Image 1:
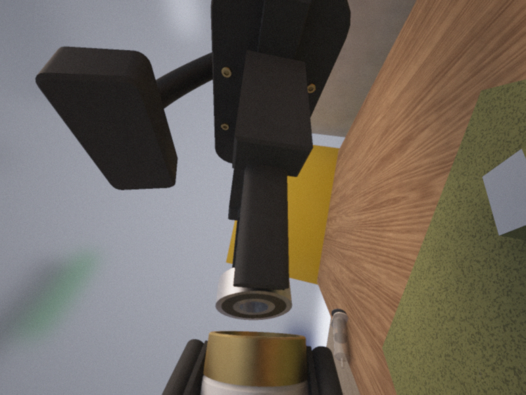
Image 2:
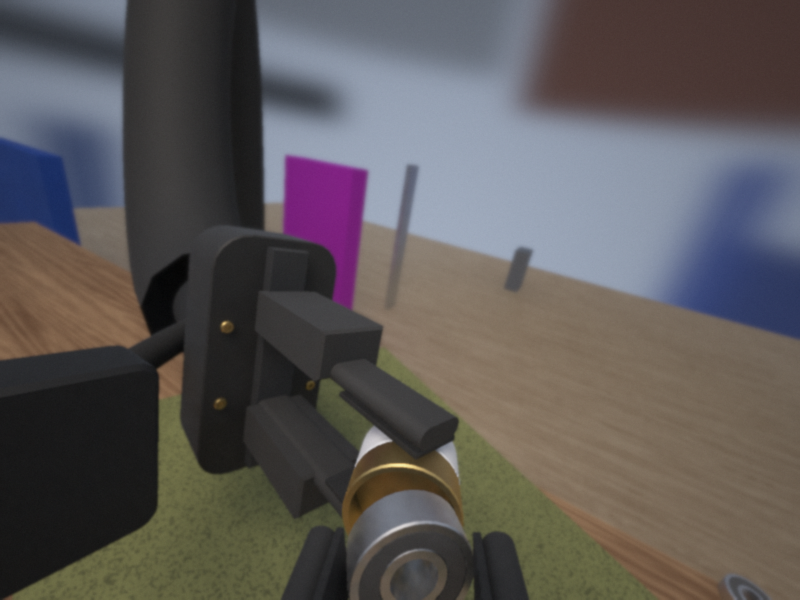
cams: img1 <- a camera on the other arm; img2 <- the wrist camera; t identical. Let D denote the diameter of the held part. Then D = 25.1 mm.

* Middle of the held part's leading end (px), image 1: [254, 307]
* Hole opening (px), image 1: [257, 333]
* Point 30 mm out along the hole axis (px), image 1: [261, 239]
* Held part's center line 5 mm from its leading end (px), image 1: [254, 292]
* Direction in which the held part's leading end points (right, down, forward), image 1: [0.02, 0.69, -0.72]
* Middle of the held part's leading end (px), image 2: [404, 542]
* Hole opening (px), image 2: [401, 519]
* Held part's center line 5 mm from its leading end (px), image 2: [410, 564]
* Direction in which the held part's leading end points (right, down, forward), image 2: [-0.21, -0.15, 0.97]
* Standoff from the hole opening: 7.3 mm
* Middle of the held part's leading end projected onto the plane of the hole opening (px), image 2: [407, 515]
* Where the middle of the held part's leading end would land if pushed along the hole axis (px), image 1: [252, 333]

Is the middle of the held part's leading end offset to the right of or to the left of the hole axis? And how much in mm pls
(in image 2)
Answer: Right, 1.2 mm

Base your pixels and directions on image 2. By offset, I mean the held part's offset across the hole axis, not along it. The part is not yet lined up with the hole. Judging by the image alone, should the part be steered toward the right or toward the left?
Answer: Toward the left

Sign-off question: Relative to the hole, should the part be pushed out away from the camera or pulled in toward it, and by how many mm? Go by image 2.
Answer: Out away from the camera, 1.5 mm

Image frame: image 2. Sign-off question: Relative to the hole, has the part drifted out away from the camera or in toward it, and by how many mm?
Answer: In toward the camera, 1.5 mm

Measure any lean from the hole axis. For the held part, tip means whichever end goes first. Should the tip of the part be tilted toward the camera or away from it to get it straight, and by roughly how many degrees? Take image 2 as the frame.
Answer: Toward the camera, 2.8°

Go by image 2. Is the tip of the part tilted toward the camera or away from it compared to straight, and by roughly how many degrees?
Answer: Away from the camera, 2.8°
